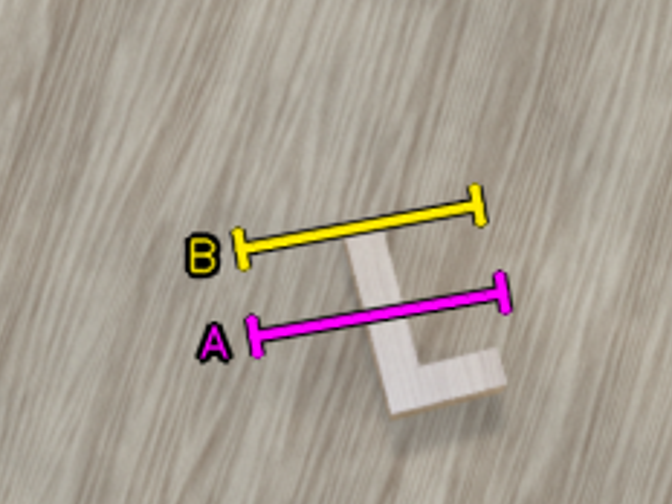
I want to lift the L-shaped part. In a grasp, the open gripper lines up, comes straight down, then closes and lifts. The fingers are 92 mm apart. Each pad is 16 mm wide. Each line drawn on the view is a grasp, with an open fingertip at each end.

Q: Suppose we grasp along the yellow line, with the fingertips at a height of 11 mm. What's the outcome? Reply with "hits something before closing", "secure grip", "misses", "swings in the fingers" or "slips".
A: secure grip
